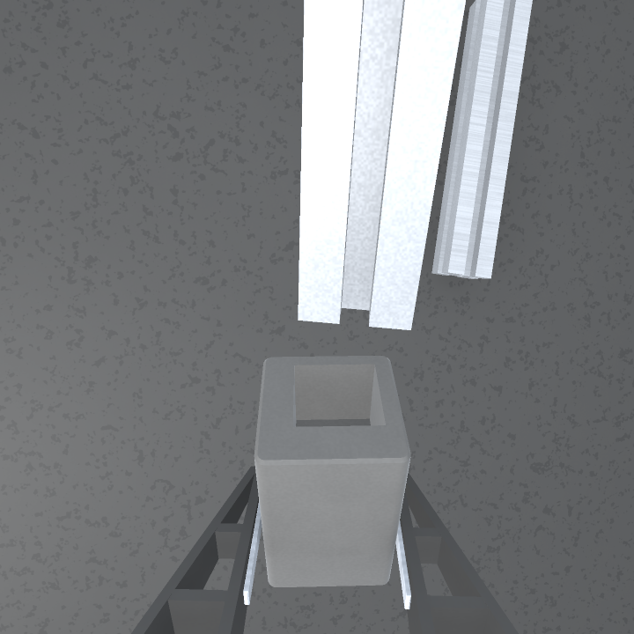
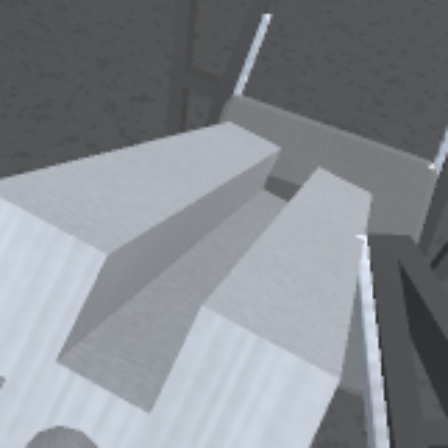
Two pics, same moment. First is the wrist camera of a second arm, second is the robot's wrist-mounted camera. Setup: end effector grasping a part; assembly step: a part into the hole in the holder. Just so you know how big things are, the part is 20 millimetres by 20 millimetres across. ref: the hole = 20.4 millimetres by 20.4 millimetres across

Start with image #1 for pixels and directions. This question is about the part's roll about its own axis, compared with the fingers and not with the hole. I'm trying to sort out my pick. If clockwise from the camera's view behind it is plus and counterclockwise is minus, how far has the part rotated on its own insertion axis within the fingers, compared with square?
25°
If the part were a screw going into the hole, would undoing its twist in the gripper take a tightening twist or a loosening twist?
It would take a loosening twist of 25 degrees.
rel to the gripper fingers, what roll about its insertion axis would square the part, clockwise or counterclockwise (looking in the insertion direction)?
counterclockwise
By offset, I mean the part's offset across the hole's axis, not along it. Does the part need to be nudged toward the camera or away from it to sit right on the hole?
Away from it
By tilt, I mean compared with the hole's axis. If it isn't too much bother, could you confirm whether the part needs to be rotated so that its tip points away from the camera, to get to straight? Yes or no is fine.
Yes
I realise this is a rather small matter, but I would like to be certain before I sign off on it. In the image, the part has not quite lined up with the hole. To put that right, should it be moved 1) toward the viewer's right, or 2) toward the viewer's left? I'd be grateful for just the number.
2
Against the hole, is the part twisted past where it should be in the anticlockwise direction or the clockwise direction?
clockwise
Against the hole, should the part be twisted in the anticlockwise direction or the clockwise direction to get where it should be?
anticlockwise
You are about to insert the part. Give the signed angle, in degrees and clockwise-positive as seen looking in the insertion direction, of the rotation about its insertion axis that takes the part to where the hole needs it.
-7°
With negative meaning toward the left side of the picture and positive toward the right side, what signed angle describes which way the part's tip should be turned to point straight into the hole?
+2°
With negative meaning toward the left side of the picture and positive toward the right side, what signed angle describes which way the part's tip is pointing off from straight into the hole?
-2°
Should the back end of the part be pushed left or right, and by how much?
Left, 2°
